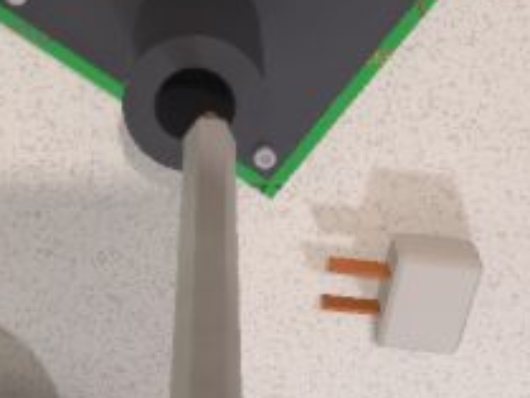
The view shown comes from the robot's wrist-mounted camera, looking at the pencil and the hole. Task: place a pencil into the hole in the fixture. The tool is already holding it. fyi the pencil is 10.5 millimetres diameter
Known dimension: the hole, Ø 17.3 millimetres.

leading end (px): [210, 112]
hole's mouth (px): [195, 106]
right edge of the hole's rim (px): [235, 107]
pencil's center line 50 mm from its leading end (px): [208, 227]
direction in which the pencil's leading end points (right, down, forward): [0.00, -0.59, 0.80]
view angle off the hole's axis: 23°
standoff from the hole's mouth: 0.000 m
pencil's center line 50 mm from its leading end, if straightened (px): [209, 225]
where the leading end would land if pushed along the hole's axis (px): [210, 111]
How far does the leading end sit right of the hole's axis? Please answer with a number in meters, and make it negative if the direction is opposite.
0.003
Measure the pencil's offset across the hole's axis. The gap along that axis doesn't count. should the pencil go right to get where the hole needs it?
no
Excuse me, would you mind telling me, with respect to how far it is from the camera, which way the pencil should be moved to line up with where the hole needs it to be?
Nearer the camera
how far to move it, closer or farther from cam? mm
closer, 1 mm
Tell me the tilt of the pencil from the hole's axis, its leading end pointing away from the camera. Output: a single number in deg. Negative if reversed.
0
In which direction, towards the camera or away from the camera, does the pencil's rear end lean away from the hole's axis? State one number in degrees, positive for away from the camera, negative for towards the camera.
0
